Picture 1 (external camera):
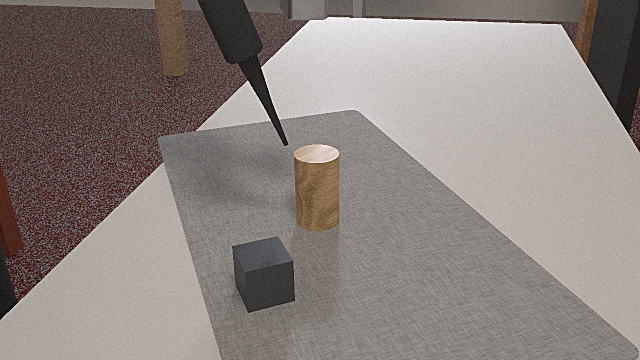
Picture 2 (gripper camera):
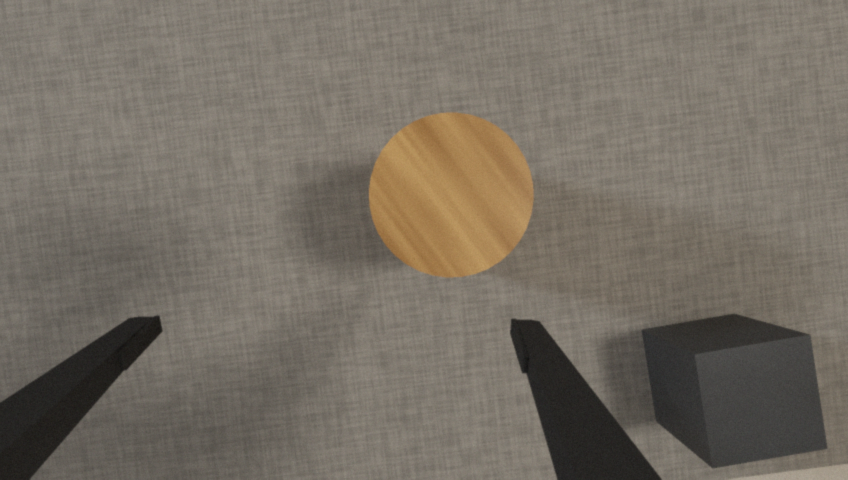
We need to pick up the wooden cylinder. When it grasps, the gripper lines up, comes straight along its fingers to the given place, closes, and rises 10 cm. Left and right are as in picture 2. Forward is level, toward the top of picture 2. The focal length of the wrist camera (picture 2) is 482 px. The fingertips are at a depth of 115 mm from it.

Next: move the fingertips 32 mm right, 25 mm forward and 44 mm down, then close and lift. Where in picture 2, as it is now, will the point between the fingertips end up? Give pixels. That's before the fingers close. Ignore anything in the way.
(456, 221)

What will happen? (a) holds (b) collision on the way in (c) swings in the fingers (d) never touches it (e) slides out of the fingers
a
